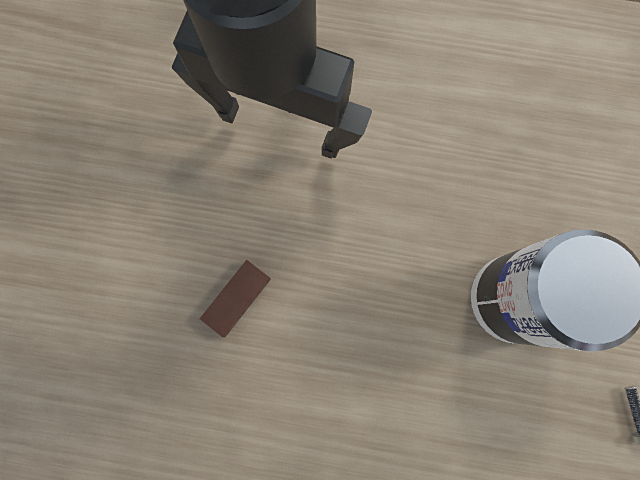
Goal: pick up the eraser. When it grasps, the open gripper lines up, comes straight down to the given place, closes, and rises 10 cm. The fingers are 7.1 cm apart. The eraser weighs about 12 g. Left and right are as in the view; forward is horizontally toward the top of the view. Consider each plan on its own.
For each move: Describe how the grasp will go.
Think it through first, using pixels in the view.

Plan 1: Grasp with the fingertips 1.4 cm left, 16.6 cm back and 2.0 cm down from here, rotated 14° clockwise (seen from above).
Open fingertips: (221, 327) and (299, 382)
Their height above the table: 0.2 cm
Way in: a finger hits the eraser at (215, 331).
Answer: A finger hits the eraser on the way in.

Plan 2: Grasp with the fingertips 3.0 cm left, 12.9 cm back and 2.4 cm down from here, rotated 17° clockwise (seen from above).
Open fingertips: (204, 275) and (278, 331)
Their height above the table: -0.3 cm
Way in: a finger hits the table at (284, 325).
Answer: A finger hits the table on the way in.
